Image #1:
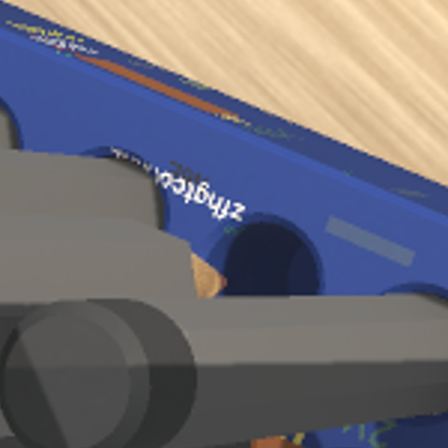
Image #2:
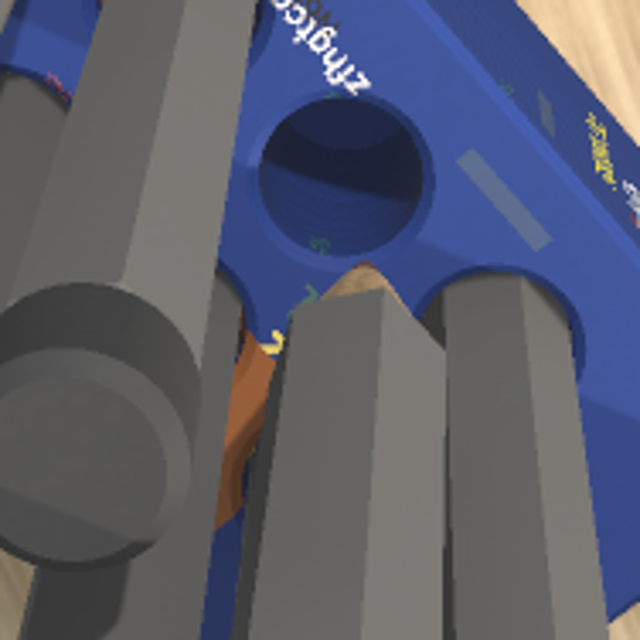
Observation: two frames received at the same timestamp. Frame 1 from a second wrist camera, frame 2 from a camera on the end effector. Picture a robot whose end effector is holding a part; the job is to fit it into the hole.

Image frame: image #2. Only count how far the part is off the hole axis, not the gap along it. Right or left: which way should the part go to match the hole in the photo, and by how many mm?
Left, 2 mm

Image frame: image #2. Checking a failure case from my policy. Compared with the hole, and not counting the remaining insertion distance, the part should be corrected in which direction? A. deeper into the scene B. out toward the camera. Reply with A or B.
B

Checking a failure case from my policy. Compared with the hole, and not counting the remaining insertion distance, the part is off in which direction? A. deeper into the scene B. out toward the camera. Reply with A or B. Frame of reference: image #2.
A

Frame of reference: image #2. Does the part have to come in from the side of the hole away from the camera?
Yes
